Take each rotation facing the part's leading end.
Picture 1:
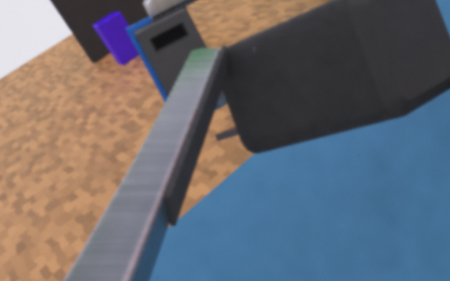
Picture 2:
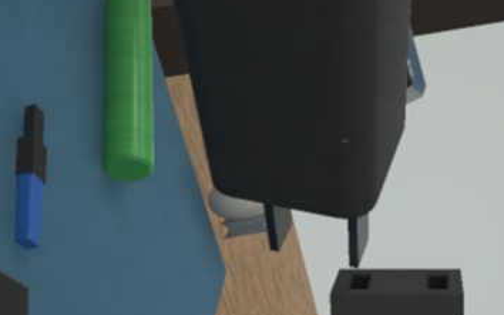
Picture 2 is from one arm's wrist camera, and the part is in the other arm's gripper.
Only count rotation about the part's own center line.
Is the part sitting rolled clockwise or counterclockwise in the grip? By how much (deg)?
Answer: Clockwise, 30 degrees
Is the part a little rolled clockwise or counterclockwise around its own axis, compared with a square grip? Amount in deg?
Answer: Clockwise, 30 degrees
